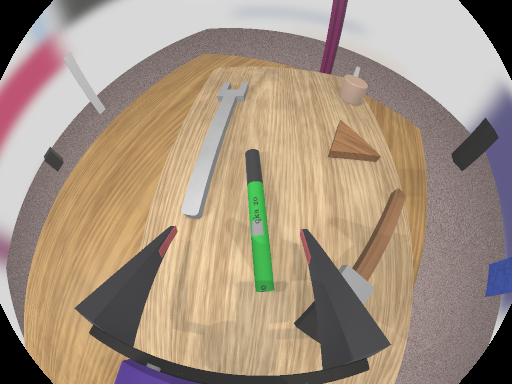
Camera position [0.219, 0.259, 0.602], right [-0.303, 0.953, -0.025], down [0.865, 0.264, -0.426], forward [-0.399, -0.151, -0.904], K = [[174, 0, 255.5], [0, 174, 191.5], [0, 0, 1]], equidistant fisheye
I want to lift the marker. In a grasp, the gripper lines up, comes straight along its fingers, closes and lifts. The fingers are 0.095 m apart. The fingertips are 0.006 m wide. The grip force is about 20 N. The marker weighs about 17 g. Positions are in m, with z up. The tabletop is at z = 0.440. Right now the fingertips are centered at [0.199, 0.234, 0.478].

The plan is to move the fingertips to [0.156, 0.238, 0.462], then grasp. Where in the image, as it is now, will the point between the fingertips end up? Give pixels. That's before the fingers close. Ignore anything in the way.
[257, 191]

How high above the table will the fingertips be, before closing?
0.022 m

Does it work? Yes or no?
No
